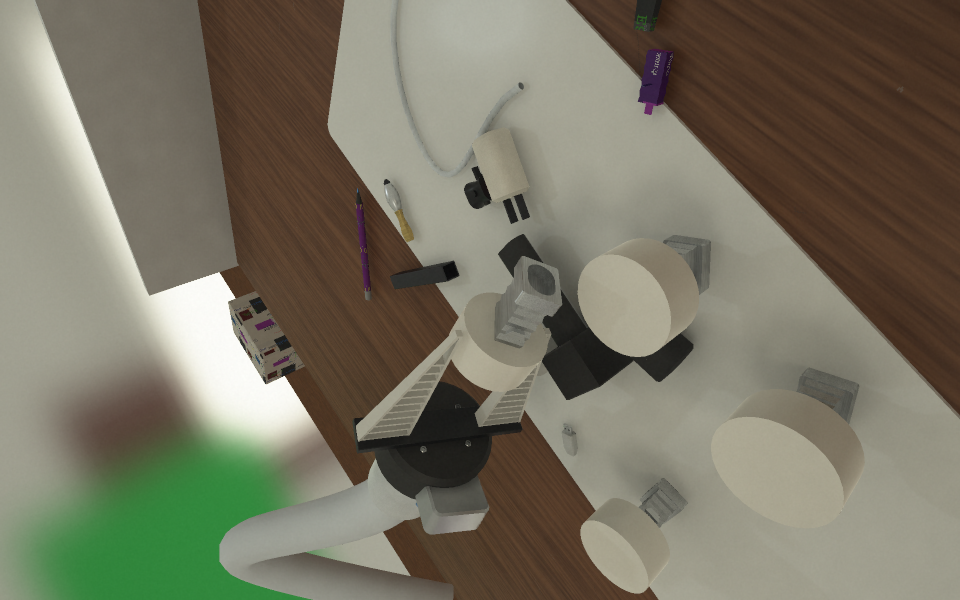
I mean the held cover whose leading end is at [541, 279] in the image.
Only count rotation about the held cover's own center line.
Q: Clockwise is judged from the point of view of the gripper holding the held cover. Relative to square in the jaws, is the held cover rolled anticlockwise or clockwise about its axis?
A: anticlockwise

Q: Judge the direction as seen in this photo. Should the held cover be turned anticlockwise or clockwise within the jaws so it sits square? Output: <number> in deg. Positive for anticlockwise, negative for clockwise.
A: 21
